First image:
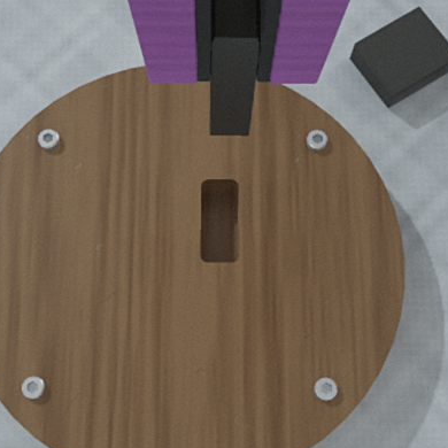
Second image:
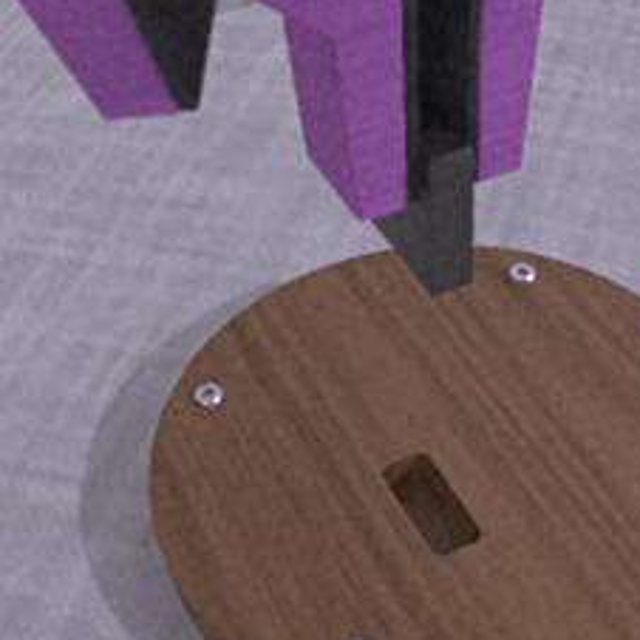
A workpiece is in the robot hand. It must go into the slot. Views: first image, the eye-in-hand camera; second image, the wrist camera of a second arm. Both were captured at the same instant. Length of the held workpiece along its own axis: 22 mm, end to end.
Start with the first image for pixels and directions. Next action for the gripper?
It's lined up and straight, so guide it straight in.
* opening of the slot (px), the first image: (219, 220)
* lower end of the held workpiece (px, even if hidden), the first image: (229, 84)
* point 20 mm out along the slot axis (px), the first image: (221, 182)
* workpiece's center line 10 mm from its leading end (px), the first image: (231, 42)
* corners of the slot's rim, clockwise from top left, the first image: (201, 179), (238, 179), (239, 262), (200, 262)
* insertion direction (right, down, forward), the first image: [0.00, 0.21, 0.98]
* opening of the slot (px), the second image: (430, 502)
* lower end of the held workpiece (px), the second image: (420, 252)
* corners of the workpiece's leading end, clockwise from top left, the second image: (373, 223), (408, 211), (469, 284), (433, 298)
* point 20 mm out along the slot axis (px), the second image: (428, 423)
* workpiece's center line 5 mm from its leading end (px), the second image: (419, 224)
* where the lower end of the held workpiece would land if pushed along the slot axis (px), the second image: (427, 501)
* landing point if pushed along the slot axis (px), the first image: (221, 222)
